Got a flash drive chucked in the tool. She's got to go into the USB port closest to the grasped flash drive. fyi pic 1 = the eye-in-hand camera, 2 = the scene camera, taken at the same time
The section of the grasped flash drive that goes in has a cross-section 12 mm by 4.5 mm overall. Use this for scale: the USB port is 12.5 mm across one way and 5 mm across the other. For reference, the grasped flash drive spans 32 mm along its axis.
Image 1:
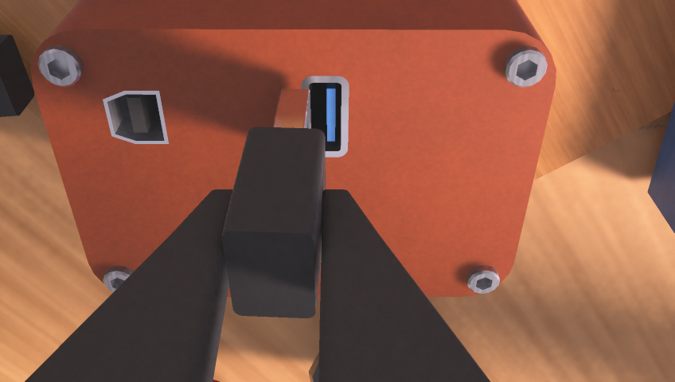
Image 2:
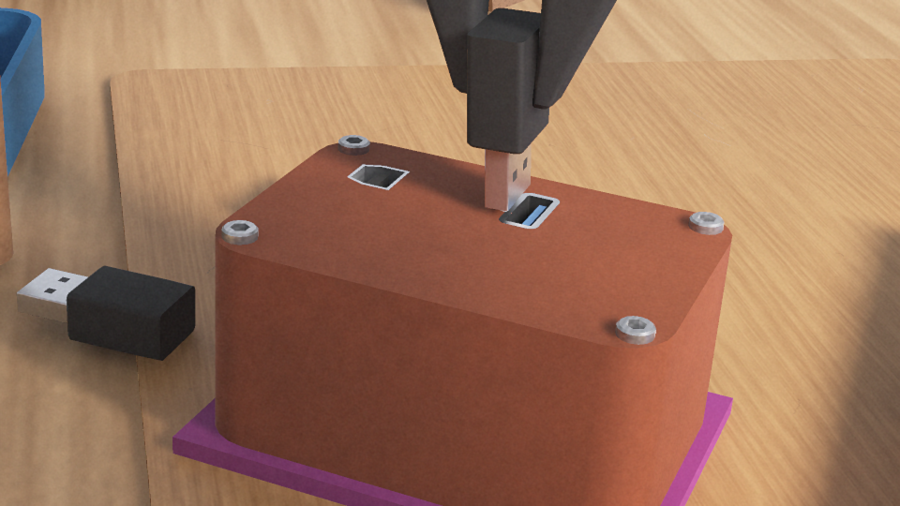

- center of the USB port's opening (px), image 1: [325, 118]
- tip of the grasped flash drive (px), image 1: [296, 121]
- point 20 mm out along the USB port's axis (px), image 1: [324, 194]
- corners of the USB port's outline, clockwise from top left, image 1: [308, 82], [341, 82], [340, 151], [310, 151]
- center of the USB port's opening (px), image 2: [529, 210]
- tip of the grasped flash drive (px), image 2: [507, 196]
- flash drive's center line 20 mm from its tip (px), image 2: [508, 92]
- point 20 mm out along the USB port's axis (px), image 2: [539, 105]
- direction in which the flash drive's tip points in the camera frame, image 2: [0.01, 0.88, 0.47]
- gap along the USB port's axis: 0.2 cm
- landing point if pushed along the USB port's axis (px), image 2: [507, 204]
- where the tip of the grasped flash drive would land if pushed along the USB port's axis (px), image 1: [297, 116]
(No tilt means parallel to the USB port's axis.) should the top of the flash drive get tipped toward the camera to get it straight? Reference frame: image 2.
no
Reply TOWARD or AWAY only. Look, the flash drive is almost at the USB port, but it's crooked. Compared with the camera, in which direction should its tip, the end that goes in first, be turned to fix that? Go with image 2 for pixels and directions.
TOWARD
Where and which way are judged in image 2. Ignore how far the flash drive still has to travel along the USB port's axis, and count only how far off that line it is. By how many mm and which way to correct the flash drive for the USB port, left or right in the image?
4 mm right
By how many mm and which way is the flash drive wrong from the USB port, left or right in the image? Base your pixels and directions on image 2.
4 mm left
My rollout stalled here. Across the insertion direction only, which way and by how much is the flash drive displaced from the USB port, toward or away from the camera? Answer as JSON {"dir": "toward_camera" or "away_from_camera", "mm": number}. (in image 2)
{"dir": "away_from_camera", "mm": 2}
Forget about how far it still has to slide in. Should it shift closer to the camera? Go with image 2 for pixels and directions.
Yes
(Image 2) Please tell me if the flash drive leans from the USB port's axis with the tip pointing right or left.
right
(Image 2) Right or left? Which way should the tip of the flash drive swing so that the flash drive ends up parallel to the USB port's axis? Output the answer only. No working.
left
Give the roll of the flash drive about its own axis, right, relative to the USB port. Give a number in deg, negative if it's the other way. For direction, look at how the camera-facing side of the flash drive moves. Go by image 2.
0
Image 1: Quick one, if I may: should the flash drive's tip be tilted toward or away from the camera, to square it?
Away
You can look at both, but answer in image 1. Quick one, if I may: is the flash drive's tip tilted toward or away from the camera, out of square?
Toward
